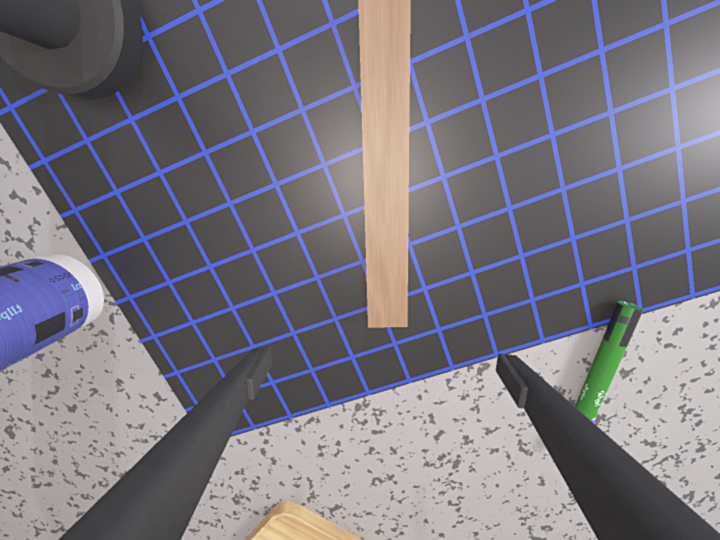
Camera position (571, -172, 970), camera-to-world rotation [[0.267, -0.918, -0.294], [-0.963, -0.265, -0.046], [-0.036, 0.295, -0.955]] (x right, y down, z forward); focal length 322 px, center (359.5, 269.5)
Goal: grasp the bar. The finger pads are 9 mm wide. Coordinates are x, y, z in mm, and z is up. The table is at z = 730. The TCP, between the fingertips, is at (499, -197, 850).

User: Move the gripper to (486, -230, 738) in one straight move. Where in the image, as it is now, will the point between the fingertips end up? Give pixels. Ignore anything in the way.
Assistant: (413, 302)

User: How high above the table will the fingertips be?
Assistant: 8 mm

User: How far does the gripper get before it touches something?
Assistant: All the way
